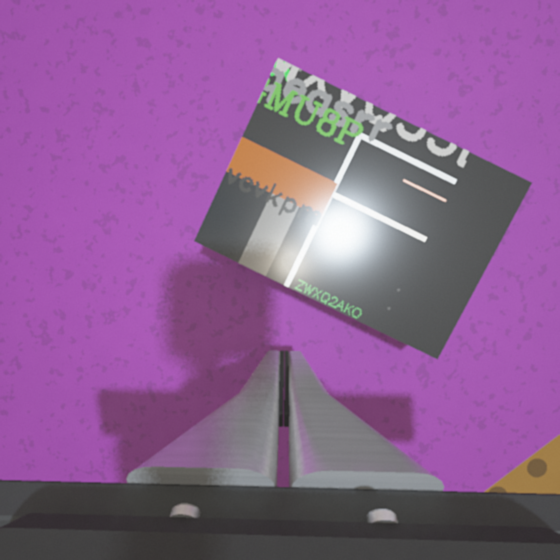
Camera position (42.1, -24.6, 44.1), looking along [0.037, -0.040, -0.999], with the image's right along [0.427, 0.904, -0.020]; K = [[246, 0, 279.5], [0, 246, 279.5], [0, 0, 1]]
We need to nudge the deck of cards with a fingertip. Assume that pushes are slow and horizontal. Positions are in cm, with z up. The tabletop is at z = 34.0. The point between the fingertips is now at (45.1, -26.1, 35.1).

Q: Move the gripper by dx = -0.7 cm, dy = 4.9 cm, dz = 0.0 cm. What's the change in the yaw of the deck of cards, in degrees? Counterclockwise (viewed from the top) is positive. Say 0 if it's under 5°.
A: 23

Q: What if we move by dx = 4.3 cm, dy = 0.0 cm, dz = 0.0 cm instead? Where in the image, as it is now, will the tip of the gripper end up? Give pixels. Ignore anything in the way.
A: (332, 457)
